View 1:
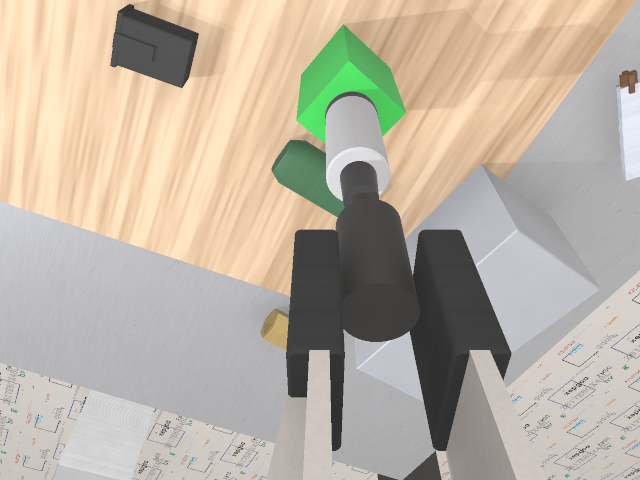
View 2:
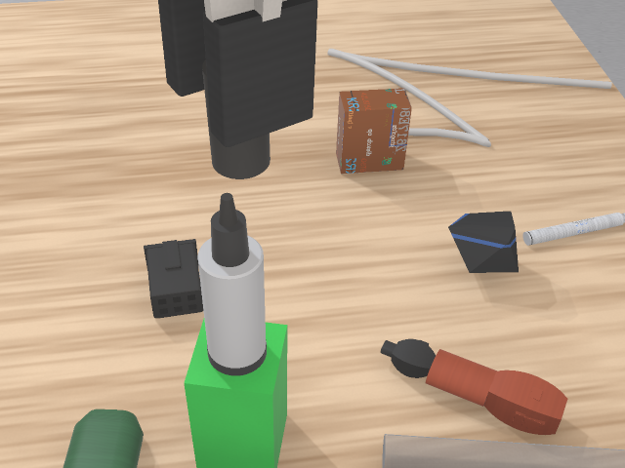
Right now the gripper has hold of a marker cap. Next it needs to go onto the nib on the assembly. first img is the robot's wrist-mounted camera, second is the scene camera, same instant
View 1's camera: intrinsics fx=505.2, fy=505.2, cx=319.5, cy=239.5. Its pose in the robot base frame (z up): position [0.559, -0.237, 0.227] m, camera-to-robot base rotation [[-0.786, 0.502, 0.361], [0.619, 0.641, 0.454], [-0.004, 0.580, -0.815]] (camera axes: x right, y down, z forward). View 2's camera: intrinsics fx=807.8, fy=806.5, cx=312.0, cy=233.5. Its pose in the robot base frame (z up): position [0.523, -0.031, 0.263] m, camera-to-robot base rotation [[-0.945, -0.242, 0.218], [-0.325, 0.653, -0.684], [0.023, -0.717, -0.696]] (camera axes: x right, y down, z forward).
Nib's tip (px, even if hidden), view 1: [363, 218]
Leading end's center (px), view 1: [368, 225]
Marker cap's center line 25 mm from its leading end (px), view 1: [377, 300]
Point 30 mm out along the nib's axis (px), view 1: [373, 299]
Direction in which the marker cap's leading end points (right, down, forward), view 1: [0.01, -0.59, 0.81]
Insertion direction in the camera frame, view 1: [0.00, -0.58, 0.81]
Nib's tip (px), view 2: [226, 196]
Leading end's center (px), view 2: [241, 161]
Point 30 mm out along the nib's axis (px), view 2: [220, 102]
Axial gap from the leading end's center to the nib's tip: 10.2 mm
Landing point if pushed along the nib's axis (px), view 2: [242, 191]
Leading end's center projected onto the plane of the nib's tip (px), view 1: [365, 202]
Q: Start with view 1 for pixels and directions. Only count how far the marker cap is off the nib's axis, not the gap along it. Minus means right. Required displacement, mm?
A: 1.0 mm
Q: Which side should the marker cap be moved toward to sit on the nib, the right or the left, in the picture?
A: left
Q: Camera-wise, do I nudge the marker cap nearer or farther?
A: farther
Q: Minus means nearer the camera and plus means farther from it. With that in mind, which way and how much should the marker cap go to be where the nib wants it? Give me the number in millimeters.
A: +4.6 mm
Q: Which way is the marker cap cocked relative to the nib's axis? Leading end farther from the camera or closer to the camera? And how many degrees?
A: Closer, 1°
